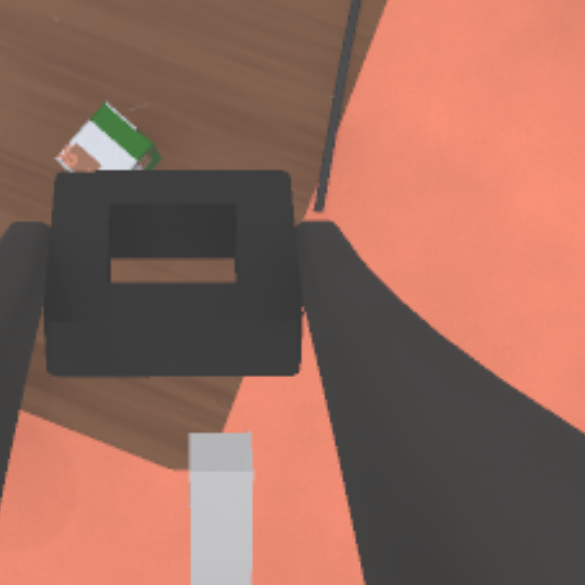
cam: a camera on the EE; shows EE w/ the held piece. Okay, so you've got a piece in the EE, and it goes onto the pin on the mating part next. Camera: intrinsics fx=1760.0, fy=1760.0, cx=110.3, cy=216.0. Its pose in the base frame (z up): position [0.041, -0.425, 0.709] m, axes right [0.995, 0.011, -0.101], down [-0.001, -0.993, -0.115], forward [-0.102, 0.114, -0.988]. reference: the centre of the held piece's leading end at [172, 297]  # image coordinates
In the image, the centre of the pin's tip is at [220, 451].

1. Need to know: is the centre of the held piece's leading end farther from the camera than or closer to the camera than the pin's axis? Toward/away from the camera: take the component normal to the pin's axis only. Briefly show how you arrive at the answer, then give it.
Leading end at [172, 297], pin at [220, 451]
Gap along the axis ≈ 26.5 mm
Pushed straight on, it lands at [175, 481]
Its miss has a component of 29.6 px closer to the camera
Scale that way ≈ 5.28 px/mm
Offset = 29.6 / 5.28 = 5.6 mm
Answer: closer
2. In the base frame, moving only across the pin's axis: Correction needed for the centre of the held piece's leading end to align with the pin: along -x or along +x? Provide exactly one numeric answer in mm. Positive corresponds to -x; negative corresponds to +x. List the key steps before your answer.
Move right ≈ 5.5 mm, along [1.00, 0.01, -0.05]
Move farther from the camera ≈ 5.6 mm, along [-0.05, 0.61, -0.79]
x: 5.5 × 1.0 + 5.6 × -0.05 = 5.2 mm
Answer: -5.2
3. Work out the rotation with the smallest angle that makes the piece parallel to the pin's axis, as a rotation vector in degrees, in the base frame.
[-6, 0, 1]
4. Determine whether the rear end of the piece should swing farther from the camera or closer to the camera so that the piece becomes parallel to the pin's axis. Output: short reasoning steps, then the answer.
If it were straight, the piece would be seen about 56° from end-on
It's seen about 51° from end-on
Its rear end leans 56 - 51 = 5° closer to the camera, so its leading end points farther from the camera
Answer: farther
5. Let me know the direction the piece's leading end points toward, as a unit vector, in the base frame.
[-0.04, -0.73, -0.68]
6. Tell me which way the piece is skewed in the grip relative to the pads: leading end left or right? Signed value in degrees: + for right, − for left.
0
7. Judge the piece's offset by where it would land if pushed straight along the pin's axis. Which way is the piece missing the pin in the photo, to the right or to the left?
It's missing it to the left.
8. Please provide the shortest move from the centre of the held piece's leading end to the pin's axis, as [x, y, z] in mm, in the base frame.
[5.2, 3.5, -4.7]
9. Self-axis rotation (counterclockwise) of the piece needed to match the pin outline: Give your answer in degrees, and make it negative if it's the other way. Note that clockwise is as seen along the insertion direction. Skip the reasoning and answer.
0
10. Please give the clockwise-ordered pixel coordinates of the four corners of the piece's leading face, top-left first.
[58, 225], [287, 224], [301, 378], [45, 378]
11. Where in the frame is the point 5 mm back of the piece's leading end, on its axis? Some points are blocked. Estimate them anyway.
[172, 262]
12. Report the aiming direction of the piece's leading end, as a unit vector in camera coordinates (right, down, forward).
[0.02, 0.80, 0.60]
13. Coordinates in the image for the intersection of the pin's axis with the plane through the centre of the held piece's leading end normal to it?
[221, 270]
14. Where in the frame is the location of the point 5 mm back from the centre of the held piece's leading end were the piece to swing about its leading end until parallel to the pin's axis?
[172, 260]
